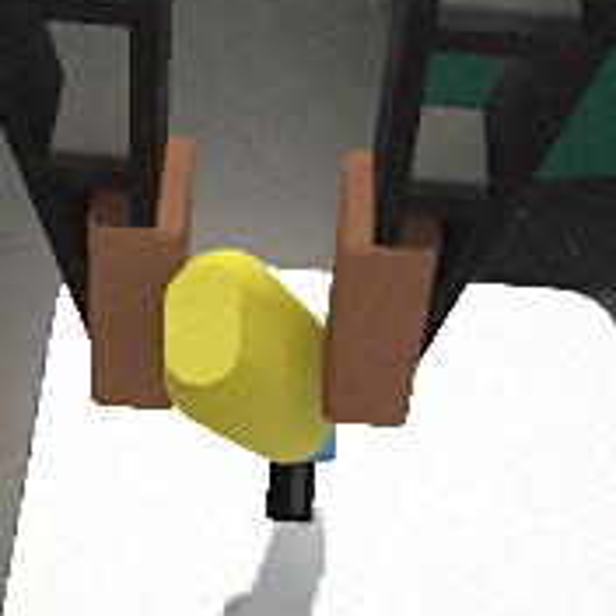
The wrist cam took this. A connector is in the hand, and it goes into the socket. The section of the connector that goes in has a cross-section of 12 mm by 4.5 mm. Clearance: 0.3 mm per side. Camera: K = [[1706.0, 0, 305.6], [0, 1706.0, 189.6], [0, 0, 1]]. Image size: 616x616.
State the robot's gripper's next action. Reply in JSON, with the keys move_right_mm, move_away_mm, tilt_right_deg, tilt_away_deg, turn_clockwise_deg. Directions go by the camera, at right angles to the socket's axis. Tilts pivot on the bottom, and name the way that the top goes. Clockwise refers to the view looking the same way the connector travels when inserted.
{"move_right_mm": -1.5, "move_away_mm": -0.8, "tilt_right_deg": 14, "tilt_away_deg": 28, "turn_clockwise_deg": 0}
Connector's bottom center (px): (314, 404)
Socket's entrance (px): (291, 471)
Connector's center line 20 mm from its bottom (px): (268, 371)
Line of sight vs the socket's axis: 34°
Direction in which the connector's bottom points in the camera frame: [0.22, 0.27, 0.94]
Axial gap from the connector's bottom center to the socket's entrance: 11.8 mm
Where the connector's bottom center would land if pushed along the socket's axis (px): (306, 467)
